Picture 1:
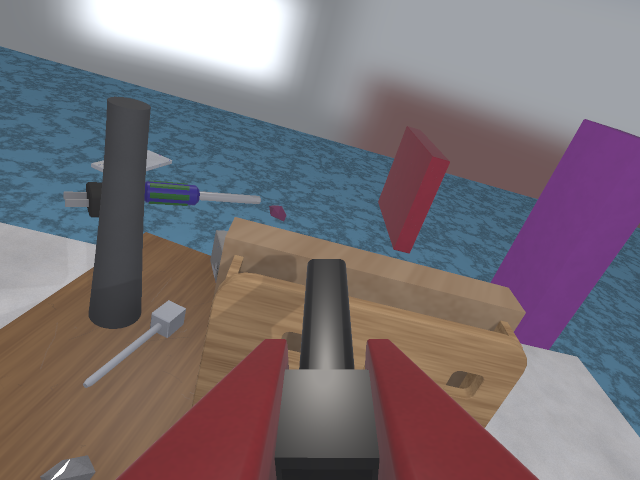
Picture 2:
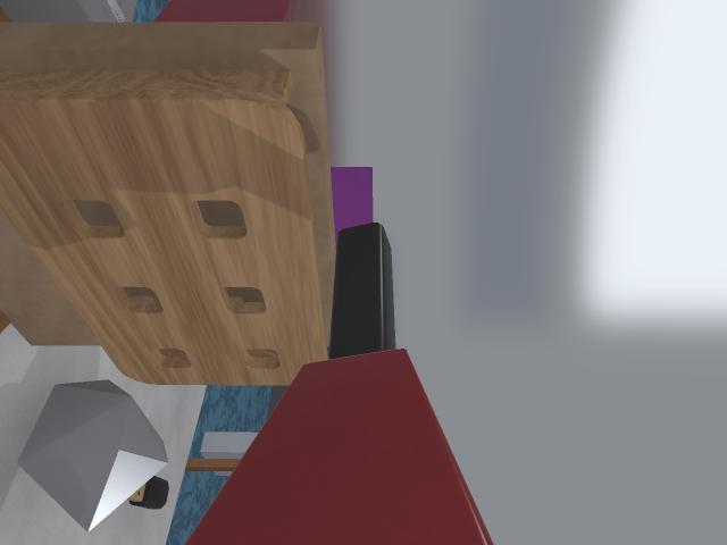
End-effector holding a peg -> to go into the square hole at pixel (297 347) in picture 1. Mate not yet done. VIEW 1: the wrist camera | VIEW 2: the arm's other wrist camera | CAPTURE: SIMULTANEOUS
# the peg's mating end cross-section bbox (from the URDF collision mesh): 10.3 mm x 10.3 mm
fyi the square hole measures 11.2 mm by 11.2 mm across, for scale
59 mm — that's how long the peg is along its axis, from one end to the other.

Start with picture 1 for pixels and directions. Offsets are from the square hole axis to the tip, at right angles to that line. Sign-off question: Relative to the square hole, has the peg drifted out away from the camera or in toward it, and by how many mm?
In toward the camera, 33 mm

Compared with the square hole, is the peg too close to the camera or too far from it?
Too close

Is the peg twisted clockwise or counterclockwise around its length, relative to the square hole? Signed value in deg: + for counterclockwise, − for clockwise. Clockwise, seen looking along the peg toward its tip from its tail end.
16

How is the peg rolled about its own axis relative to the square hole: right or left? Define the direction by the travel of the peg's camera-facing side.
Left

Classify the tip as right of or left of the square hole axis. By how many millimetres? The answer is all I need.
Right, 8 mm

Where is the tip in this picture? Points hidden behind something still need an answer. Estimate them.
[326, 275]

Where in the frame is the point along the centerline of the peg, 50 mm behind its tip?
[326, 442]

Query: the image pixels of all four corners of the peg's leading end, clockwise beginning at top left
[307, 258], [346, 258], [345, 291], [307, 291]

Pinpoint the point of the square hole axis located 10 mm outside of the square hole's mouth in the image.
[294, 371]

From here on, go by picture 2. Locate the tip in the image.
[364, 242]

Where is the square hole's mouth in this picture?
[219, 220]

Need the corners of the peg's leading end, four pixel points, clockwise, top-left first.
[334, 230], [381, 220], [393, 254], [349, 263]

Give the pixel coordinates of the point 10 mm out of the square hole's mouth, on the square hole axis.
[208, 251]

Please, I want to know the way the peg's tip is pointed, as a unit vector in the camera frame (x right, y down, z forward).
[0.01, -0.73, 0.68]

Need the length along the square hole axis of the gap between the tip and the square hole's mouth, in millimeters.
7 mm

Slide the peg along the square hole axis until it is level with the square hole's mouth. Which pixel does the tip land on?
[364, 221]

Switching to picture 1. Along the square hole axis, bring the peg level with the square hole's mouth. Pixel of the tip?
[326, 261]

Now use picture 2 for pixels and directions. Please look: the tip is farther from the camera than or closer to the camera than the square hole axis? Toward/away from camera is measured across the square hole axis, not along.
Closer

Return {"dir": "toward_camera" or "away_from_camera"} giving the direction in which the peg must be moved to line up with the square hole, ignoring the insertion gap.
{"dir": "away_from_camera"}
